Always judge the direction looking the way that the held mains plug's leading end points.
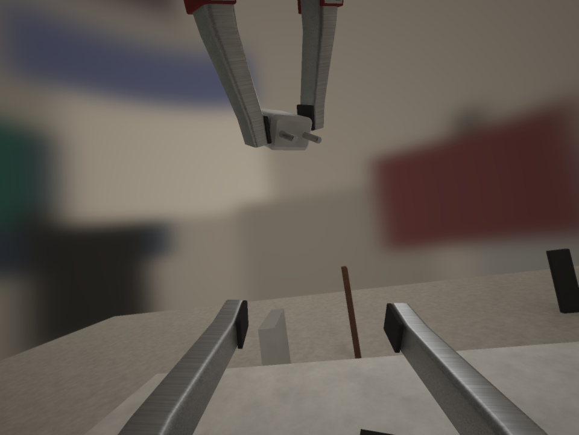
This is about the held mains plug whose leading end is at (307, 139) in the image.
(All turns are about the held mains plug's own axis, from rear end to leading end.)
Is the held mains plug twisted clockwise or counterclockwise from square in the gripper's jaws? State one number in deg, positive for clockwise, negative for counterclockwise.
-14
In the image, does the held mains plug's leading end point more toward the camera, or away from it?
Toward
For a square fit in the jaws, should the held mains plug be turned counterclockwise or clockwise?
Clockwise
